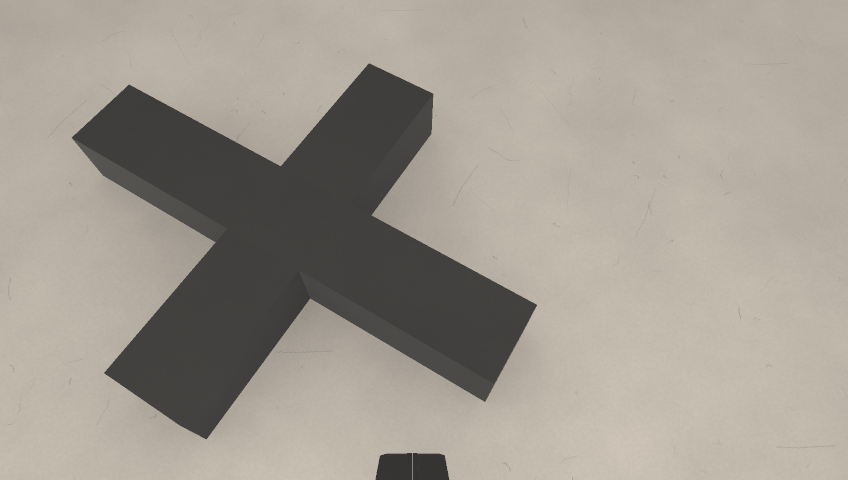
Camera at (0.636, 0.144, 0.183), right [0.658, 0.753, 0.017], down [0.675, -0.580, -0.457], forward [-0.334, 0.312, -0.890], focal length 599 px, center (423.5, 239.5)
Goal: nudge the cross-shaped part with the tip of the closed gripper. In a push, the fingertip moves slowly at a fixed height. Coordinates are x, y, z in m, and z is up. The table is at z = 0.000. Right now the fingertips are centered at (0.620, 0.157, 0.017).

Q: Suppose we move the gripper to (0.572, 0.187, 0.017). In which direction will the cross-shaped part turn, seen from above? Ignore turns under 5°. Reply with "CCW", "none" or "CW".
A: CCW

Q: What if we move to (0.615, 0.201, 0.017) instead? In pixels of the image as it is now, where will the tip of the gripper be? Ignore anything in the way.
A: (516, 337)

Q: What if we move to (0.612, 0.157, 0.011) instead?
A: (393, 437)
